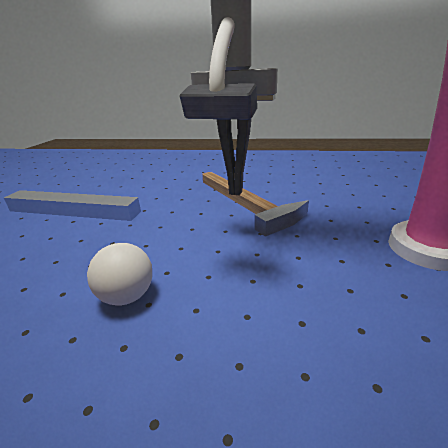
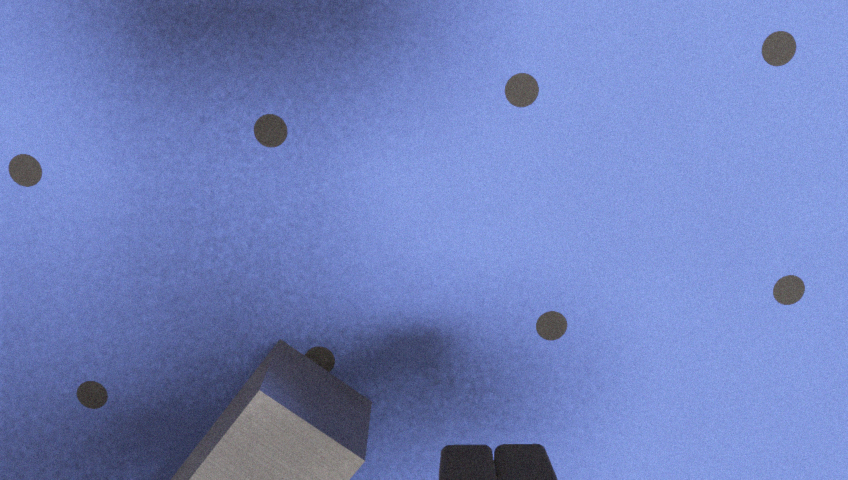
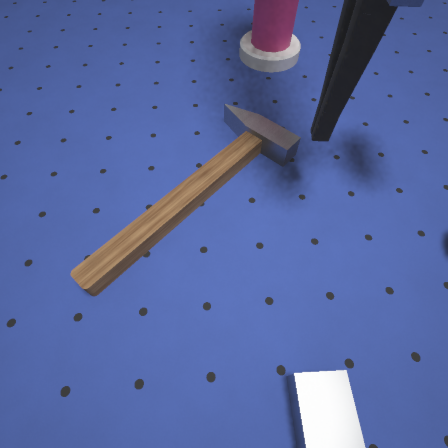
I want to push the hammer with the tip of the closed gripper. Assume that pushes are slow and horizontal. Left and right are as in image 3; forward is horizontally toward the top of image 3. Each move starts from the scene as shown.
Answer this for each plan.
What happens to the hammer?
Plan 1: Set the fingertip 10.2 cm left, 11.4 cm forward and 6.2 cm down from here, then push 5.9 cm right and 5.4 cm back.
It slides, and turns clockwise by about 20° (seen from above).
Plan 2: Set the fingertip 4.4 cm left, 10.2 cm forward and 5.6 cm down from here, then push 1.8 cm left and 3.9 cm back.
It slides, and turns counterclockwise by about 25° (seen from above).
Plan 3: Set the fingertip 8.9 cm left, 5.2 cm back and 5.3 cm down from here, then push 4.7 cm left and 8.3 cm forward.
It slides, and turns clockwise by about 40° (seen from above).
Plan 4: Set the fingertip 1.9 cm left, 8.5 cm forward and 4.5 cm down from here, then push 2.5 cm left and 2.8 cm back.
It slides along with almost no turn.
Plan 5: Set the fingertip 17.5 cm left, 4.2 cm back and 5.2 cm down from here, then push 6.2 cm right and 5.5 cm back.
It slides, and turns counterclockwise by about 25° (seen from above).
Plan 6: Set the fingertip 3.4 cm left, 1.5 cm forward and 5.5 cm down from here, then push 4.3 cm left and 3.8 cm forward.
It slides, and turns clockwise by about 40° (seen from above).
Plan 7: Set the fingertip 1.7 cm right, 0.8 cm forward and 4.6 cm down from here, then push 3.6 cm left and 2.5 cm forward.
It slides along with almost no turn.
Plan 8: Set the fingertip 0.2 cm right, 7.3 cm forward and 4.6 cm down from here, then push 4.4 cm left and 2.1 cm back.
It slides along with almost no turn.
